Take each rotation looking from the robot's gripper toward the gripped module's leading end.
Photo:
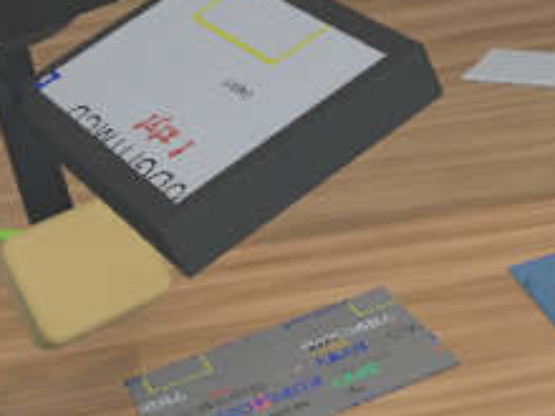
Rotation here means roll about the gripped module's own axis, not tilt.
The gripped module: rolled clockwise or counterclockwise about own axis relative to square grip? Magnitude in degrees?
Clockwise, 13°
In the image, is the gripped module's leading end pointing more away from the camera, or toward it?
Toward
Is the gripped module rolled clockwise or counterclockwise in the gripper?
Clockwise
